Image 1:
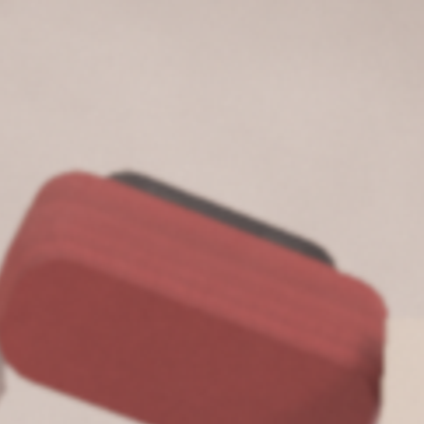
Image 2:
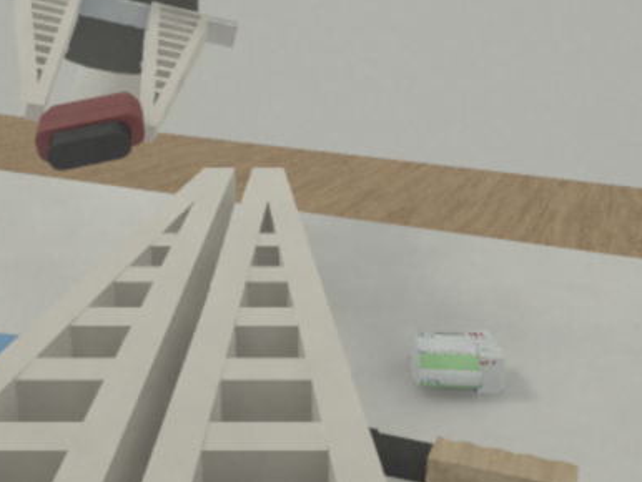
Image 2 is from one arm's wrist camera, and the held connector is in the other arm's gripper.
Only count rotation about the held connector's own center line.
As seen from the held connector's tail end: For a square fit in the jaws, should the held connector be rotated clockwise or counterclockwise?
Counterclockwise

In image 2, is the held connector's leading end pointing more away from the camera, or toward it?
Toward
